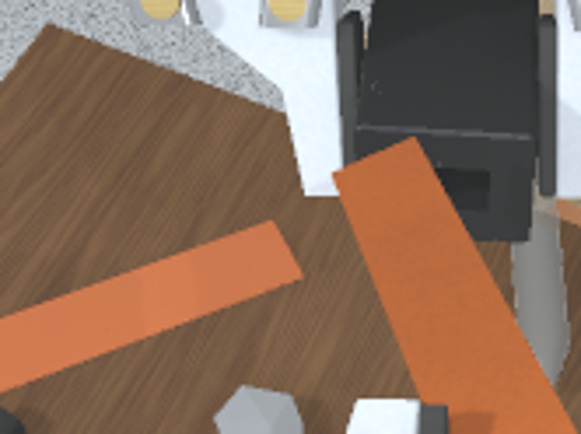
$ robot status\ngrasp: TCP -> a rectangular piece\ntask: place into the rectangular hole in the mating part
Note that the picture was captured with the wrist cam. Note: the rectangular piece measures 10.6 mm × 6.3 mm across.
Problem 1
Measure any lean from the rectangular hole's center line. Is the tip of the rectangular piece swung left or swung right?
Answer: It's swung left.
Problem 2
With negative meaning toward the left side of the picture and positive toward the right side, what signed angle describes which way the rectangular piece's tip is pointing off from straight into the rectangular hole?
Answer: -14°
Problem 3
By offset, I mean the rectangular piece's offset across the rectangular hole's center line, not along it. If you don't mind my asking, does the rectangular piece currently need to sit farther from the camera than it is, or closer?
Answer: farther
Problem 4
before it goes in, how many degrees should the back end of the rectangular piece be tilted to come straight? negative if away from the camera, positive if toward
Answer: -19°
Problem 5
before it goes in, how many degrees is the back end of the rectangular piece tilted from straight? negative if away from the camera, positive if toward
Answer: +19°
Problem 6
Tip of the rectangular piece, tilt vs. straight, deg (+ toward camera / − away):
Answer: -19°
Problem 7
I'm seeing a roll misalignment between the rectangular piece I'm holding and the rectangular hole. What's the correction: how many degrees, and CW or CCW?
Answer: 20° CW
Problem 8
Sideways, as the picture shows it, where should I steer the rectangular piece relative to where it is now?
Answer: Further right
